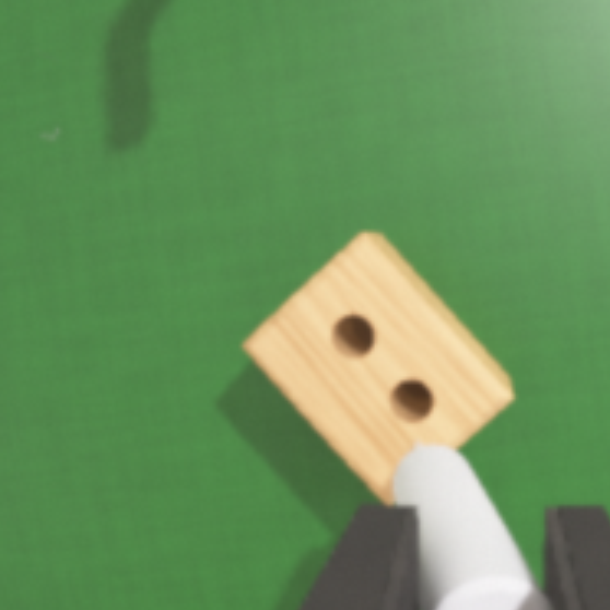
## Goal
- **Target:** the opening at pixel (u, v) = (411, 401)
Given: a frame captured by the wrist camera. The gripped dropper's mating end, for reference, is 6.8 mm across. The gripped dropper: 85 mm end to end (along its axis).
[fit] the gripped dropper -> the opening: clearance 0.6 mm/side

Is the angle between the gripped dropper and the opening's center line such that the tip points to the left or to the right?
left

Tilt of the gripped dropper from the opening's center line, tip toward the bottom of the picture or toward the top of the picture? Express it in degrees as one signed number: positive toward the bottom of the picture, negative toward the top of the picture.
0

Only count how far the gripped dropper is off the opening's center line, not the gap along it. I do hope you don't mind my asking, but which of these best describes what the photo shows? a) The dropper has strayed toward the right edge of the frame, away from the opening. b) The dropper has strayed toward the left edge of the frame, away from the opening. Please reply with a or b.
a

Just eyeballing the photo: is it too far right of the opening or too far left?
It's too far right.

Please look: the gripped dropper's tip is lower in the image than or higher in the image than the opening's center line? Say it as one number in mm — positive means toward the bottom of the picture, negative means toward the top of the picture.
8

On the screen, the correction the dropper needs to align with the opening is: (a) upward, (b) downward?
(a) upward
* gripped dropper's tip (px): (417, 445)
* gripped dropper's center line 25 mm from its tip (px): (431, 479)
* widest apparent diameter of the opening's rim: 45 px
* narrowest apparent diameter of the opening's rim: 44 px
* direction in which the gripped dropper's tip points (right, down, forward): [-0.13, -0.08, 0.99]

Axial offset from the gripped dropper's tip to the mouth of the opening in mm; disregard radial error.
Hard to tell from nearly end-on: about 0 to 4 mm. A side view would settle it.
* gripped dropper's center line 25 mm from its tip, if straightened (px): (406, 479)
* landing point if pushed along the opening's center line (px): (417, 444)
